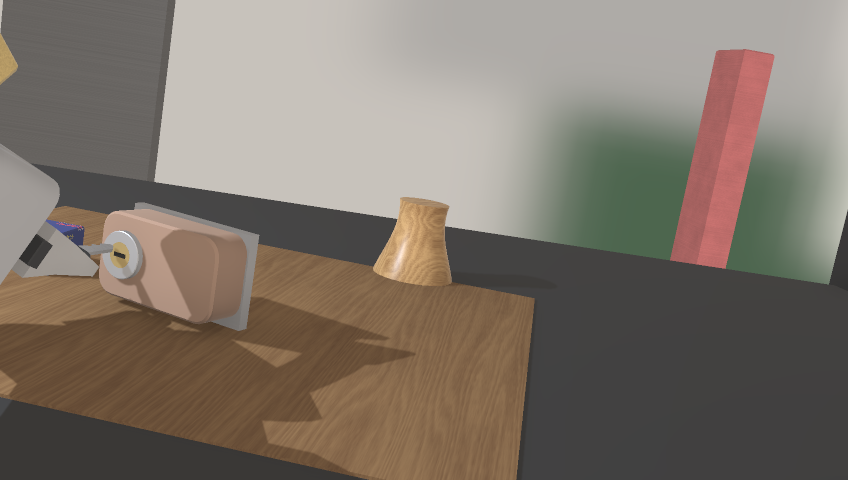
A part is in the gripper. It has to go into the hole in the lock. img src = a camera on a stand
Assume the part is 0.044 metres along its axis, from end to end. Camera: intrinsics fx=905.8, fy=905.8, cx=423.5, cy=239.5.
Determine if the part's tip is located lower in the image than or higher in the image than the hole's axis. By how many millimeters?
Higher, 5 mm

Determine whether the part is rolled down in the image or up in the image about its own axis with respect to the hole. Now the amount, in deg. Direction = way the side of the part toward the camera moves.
Down, 13°

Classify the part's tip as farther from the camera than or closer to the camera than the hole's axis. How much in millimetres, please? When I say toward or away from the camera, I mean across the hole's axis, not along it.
Farther, 3 mm

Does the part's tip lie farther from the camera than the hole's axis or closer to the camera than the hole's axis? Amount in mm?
Farther, 3 mm

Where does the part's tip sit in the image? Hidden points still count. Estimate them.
(111, 246)

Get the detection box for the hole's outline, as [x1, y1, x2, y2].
[113, 251, 125, 259]

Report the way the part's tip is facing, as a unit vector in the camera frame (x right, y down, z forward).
[0.41, -0.10, 0.91]

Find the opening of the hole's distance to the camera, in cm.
50.0 cm

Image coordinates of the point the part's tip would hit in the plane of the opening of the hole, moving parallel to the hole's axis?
(114, 246)
